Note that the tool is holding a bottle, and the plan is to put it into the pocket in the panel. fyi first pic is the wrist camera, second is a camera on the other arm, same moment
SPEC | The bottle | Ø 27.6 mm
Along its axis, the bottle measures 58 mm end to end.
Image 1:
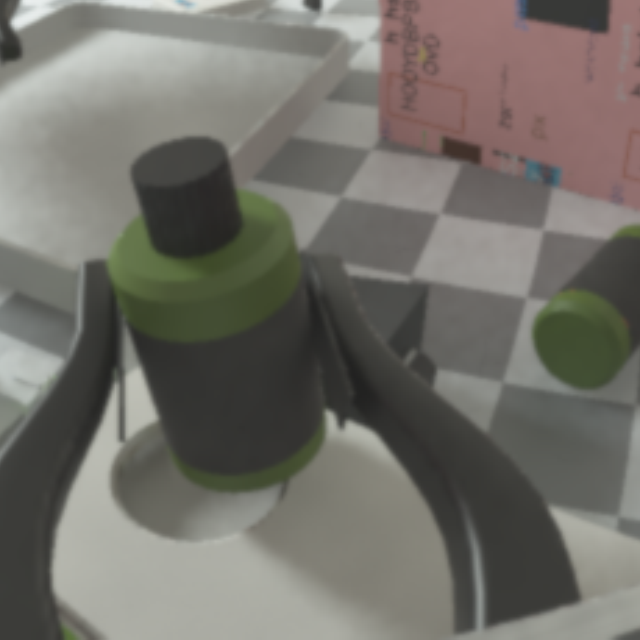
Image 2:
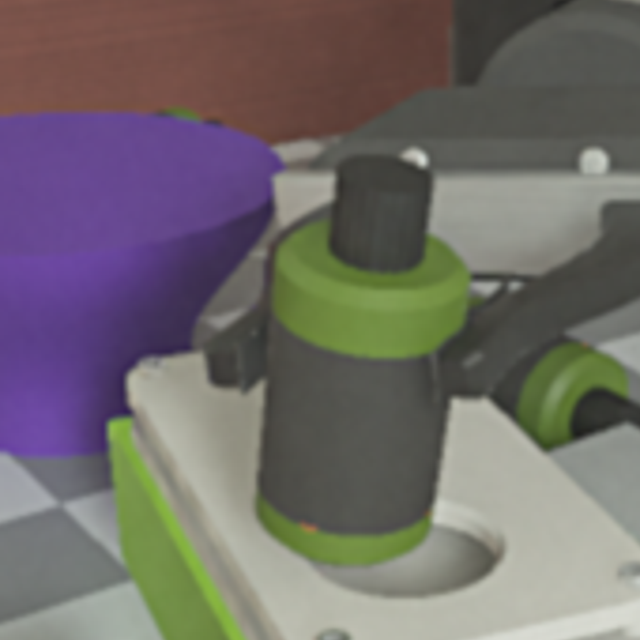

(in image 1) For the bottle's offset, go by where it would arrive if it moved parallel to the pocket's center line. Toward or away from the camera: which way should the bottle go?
Toward the camera
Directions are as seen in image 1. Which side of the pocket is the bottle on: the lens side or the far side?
the far side
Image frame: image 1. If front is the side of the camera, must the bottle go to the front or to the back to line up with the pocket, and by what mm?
To the front, 3.9 mm.
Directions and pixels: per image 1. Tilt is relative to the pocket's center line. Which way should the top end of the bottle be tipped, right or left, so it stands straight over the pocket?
It should be tipped right.
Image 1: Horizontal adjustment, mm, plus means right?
-9.0 mm
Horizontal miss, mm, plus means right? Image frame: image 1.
9.0 mm
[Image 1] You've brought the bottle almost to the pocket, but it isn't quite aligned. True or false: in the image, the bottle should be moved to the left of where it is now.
True
